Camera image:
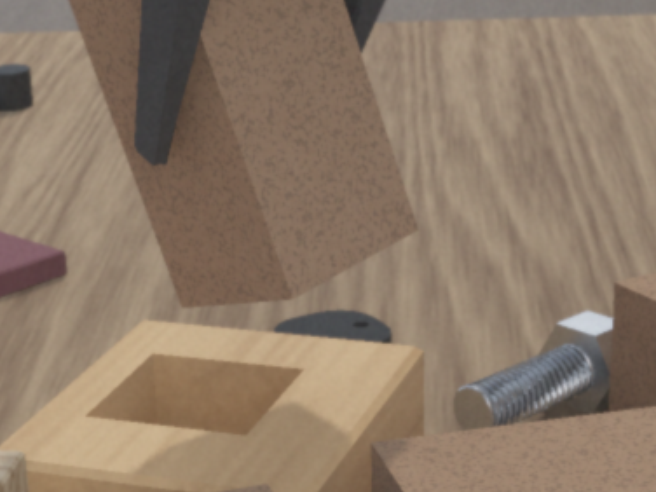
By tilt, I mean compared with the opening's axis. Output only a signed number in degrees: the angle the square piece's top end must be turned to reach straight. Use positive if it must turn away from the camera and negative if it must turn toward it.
-8
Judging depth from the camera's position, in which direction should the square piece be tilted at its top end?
Toward the camera's position
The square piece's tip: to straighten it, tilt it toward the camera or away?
Away, by 8°.
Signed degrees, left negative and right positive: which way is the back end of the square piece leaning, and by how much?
-17°
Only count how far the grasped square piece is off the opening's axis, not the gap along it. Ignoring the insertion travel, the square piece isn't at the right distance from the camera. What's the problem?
It's too close to the camera.
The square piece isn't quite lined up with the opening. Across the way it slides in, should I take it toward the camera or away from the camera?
away
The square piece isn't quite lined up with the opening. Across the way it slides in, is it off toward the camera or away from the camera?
toward
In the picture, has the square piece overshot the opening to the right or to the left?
It has overshot to the right.
